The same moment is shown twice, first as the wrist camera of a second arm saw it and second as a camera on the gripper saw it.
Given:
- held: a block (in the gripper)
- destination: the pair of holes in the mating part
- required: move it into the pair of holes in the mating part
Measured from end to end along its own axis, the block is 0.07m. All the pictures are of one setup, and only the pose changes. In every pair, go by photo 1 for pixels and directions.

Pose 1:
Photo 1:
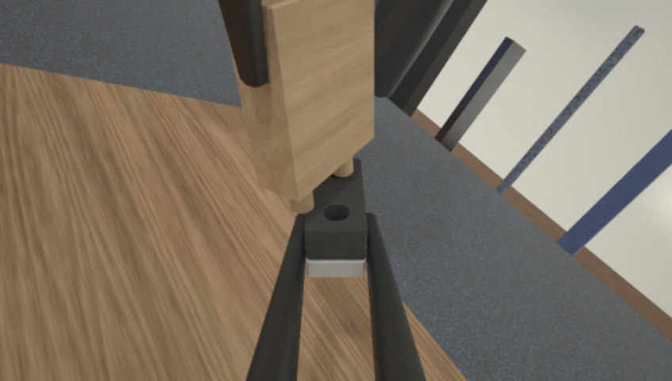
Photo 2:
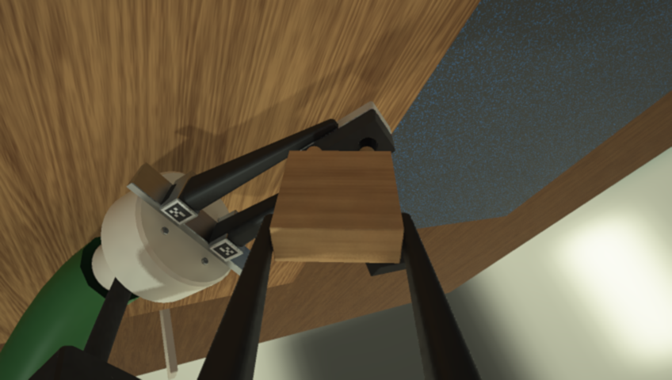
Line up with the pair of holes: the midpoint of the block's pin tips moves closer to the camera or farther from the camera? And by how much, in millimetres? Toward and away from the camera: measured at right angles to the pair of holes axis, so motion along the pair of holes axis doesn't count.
0.2 mm farther
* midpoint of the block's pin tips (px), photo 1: [323, 188]
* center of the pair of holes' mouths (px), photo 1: [335, 189]

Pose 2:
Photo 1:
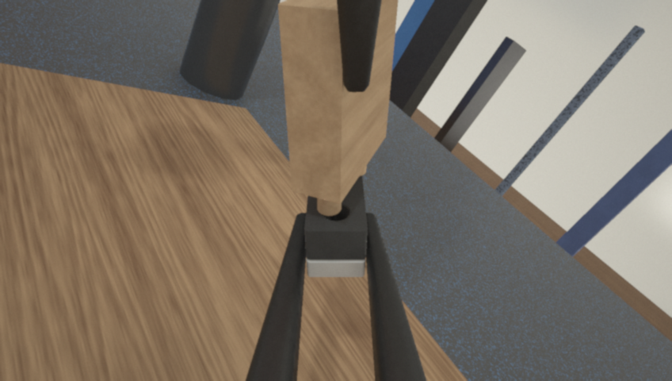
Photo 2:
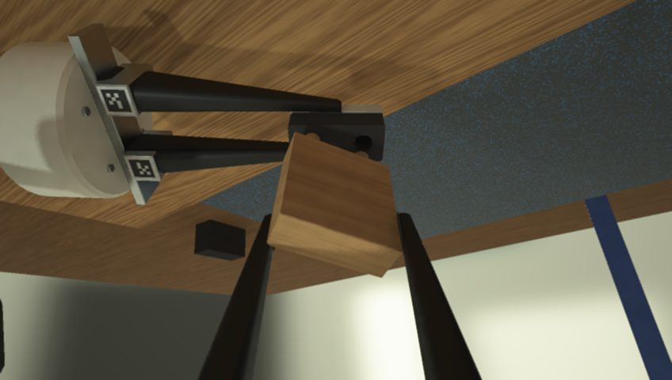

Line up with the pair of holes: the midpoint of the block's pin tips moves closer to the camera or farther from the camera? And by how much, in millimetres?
0.0 mm
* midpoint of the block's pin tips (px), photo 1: [343, 189]
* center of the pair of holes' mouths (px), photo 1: [335, 189]
